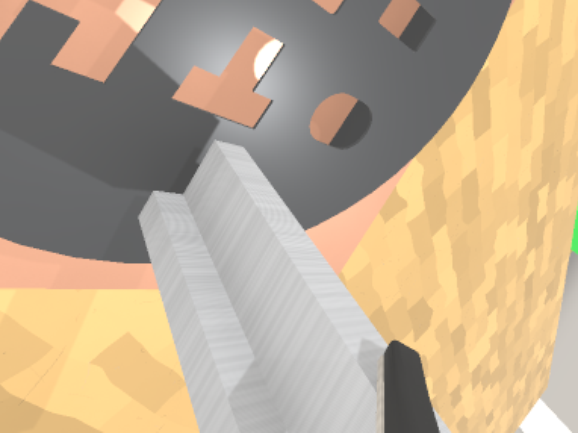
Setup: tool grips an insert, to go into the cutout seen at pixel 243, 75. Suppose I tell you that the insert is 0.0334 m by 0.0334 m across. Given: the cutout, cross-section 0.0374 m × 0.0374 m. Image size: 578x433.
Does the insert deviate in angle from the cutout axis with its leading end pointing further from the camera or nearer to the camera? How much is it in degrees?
Further, 2°
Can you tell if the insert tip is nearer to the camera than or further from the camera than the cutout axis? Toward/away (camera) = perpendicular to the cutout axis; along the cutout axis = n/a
Further
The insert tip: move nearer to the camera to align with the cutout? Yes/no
Yes
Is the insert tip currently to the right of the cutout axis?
No
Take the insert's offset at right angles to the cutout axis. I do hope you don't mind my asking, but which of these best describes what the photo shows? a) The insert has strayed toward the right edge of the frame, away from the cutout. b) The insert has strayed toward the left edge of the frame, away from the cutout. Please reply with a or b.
b
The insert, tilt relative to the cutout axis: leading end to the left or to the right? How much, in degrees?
0°
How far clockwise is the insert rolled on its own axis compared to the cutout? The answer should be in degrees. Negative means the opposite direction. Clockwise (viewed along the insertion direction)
-4
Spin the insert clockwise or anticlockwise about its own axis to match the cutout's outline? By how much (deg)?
Clockwise, 4°
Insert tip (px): (207, 182)
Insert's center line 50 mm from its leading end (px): (258, 278)
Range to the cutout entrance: 17.1 cm
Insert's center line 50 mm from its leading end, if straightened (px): (261, 280)
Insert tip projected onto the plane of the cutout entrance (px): (197, 164)
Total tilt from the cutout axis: 2°
